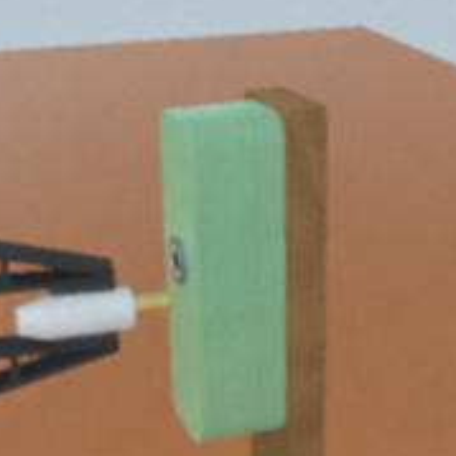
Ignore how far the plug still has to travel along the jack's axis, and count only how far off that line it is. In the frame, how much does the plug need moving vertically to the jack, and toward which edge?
10 mm, toward the top edge
